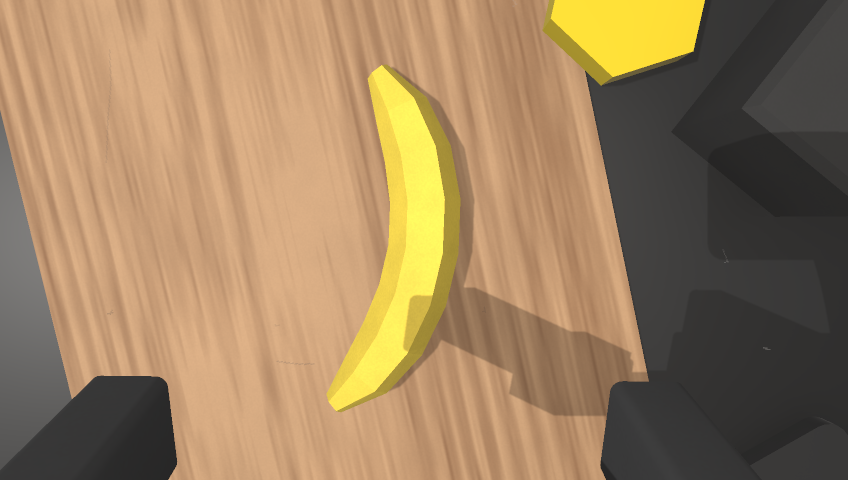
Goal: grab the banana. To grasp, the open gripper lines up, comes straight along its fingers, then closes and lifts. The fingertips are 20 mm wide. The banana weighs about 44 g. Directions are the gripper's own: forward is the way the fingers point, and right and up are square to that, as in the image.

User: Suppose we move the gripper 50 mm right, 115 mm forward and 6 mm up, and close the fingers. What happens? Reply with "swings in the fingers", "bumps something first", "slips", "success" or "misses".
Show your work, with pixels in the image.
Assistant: Open fingertips: (429, 225) and (639, 229)
Their height above the table: 11 mm
Way in: a finger hits the banana at (412, 263).
Answer: bumps something first

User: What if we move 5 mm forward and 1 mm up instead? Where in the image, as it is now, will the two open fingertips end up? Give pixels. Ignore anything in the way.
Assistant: (183, 404) and (597, 407)

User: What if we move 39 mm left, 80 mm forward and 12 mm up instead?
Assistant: (145, 233) and (402, 237)
